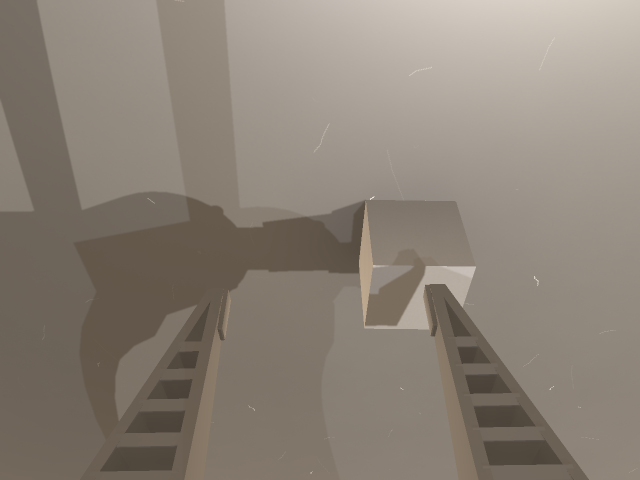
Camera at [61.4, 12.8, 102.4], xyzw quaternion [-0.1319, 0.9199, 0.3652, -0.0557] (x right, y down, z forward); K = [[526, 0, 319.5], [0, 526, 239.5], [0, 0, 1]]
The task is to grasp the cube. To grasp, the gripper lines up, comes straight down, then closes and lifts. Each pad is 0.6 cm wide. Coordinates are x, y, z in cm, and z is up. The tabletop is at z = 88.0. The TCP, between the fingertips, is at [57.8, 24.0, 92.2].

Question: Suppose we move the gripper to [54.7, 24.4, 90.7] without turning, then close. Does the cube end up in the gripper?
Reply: Yes

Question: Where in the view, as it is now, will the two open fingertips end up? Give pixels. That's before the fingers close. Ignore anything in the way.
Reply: [328, 285] and [499, 282]

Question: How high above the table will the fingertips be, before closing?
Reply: 2.7 cm

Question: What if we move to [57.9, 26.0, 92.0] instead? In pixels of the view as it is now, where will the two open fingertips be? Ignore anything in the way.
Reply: [217, 329] and [394, 325]

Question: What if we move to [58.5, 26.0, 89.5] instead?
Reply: [211, 268] and [373, 265]

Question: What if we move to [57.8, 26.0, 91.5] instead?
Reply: [221, 318] and [394, 315]

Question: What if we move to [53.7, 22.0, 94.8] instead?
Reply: [395, 353] and [625, 349]

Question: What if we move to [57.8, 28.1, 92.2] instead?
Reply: [209, 369] and [374, 366]

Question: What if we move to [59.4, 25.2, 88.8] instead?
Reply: [191, 233] and [353, 230]
